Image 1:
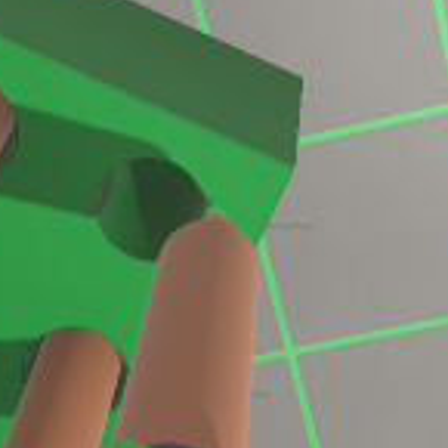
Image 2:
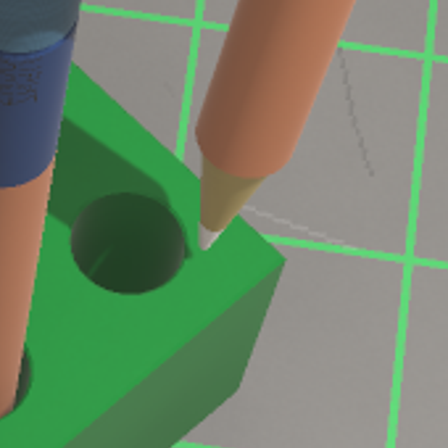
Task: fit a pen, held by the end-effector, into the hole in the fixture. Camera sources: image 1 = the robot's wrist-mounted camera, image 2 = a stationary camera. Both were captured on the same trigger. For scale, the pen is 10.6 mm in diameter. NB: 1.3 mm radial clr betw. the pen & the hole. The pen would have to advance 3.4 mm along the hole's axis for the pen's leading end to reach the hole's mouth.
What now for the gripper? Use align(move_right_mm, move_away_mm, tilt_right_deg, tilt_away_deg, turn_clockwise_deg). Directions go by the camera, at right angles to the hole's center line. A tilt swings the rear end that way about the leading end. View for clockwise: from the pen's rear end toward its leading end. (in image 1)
align(-7.8, 3.2, 0, 6, 0)
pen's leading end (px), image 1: x=217, y=213
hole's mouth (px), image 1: x=149, y=211
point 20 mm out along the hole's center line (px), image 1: x=130, y=276
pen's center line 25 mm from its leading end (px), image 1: x=207, y=276
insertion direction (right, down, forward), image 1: [0.09, -0.44, 0.89]
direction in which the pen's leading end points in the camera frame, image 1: [0.07, -0.35, 0.93]
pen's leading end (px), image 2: x=204, y=245
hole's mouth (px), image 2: x=127, y=241
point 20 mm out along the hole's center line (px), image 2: x=148, y=155
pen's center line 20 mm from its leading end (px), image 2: x=241, y=146
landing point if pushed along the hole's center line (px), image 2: x=199, y=259
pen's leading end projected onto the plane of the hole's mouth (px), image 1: x=219, y=202
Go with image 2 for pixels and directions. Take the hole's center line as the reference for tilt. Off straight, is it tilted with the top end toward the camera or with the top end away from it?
Top away
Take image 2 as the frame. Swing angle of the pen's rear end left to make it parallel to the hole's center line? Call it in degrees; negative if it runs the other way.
2
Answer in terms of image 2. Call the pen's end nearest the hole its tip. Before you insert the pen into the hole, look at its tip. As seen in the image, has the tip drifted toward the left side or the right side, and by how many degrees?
The left side, 2 degrees
